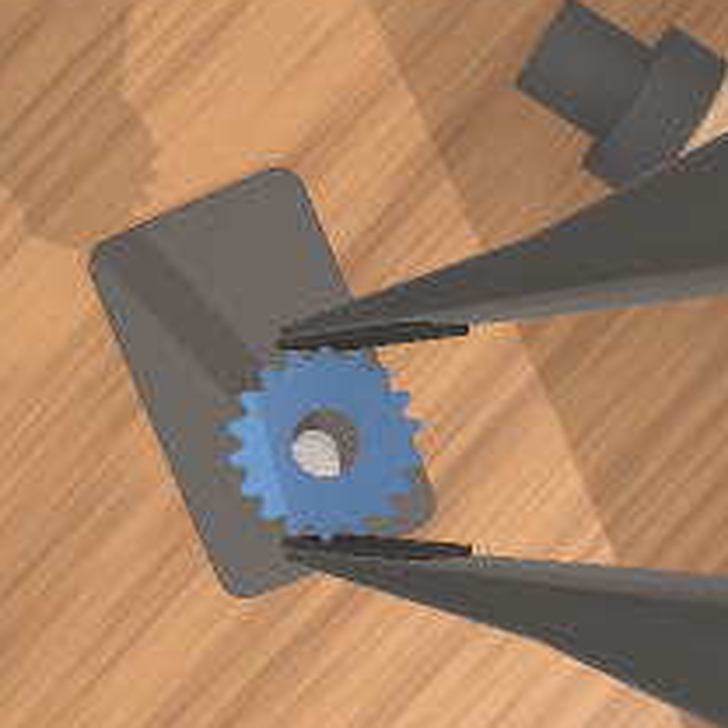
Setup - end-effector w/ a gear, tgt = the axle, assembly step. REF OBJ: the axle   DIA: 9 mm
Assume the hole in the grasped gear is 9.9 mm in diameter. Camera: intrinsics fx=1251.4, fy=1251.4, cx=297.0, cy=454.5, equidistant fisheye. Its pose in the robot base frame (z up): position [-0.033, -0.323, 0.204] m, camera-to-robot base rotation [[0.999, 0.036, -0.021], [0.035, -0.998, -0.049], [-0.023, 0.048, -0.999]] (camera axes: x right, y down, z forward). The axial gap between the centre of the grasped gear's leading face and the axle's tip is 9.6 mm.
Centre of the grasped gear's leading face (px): [325, 442]
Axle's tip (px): [310, 470]
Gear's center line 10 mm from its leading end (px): [325, 442]
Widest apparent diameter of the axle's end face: 58 px
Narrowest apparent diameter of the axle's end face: 58 px
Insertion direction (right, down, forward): [0.02, -0.05, 1.00]
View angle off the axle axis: 3.5°
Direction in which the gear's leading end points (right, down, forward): [0.02, -0.01, 1.00]
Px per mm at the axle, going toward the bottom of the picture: 6.5
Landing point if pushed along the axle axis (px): [325, 440]
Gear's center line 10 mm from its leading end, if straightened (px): [325, 445]

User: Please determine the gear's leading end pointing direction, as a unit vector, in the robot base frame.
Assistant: [0.00, -0.04, -1.00]

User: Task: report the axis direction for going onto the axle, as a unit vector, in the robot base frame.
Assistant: [0.00, 0.00, -1.00]

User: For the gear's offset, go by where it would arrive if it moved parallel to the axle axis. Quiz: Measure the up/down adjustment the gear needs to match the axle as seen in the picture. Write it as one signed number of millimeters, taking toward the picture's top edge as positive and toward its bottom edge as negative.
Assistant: -4.6 mm

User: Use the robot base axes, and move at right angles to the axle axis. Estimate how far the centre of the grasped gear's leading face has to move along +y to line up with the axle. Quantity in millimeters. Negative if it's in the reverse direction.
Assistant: -4.6

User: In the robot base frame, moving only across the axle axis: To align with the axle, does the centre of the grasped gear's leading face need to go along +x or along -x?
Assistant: -x
